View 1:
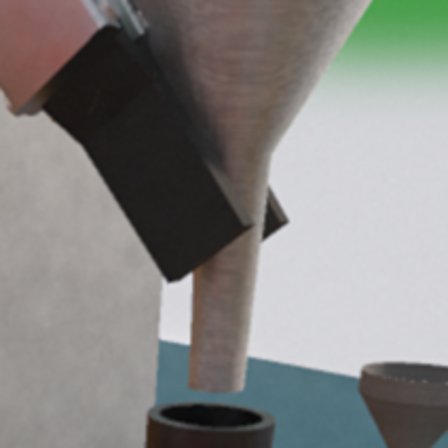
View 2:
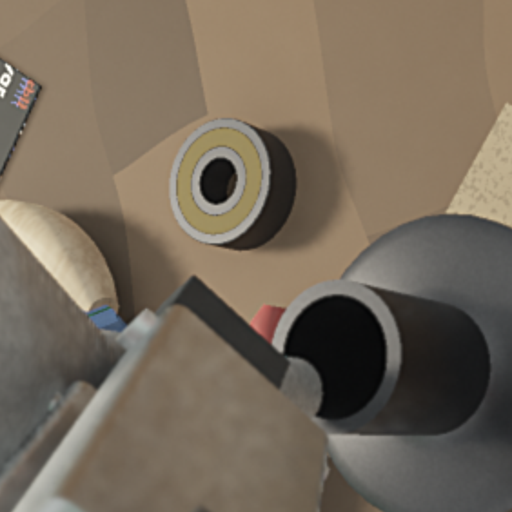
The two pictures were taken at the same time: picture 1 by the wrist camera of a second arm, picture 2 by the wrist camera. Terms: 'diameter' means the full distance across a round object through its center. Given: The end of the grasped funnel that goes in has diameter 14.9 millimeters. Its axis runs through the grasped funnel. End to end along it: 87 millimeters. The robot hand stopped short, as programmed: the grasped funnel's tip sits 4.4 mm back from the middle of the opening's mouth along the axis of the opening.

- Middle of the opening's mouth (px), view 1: (211, 415)
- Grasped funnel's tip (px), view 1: (215, 387)
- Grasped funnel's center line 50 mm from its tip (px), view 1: (235, 136)
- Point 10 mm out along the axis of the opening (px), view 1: (215, 368)
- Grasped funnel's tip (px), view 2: (293, 393)
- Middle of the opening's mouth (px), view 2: (333, 357)
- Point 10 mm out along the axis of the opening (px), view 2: (298, 352)
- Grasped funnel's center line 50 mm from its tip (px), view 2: (59, 381)
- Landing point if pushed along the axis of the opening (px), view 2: (308, 394)
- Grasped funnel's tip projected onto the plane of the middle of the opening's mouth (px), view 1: (214, 407)
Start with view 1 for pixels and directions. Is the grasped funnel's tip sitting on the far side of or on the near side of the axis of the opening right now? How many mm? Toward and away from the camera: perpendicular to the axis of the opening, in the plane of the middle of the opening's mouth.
Far side, 8 mm
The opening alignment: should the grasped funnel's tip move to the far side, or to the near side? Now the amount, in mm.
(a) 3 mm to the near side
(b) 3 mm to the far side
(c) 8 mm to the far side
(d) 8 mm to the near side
d
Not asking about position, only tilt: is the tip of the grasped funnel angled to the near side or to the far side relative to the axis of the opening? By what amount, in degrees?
0°
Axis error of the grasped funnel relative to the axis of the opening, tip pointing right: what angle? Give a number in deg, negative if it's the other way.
1
